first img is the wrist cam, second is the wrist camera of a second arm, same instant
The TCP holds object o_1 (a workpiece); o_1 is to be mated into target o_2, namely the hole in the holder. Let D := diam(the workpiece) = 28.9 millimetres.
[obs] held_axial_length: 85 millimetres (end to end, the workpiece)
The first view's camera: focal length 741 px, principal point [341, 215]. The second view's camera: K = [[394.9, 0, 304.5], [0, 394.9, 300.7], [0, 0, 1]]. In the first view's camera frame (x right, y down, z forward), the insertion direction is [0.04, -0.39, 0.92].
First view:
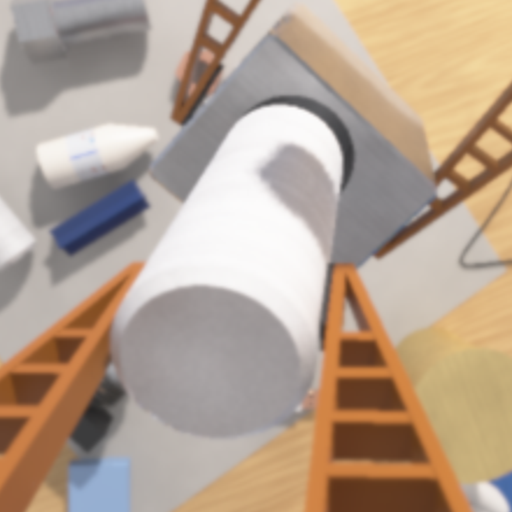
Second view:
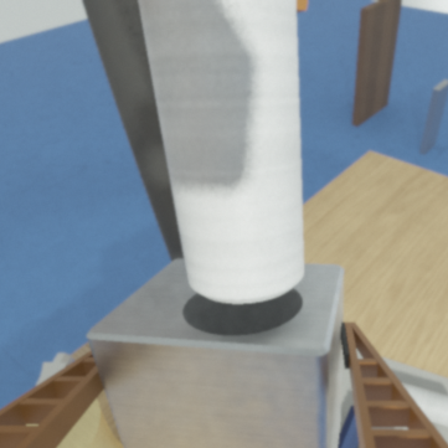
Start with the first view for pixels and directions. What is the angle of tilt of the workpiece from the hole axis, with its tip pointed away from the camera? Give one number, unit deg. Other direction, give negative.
0
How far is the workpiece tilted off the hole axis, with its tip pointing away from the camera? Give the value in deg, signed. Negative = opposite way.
0
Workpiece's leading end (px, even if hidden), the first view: [283, 161]
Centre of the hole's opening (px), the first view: [292, 156]
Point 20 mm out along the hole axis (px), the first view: [282, 184]
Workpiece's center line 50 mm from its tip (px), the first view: [250, 253]
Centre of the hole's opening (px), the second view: [243, 303]
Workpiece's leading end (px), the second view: [247, 280]
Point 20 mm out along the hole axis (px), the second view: [235, 229]
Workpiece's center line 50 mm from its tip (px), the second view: [224, 50]
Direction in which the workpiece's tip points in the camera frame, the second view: [0.03, 0.89, 0.46]
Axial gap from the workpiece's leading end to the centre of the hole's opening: 6.4 mm
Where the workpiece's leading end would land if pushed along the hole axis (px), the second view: [250, 302]
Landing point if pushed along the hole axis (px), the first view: [286, 153]
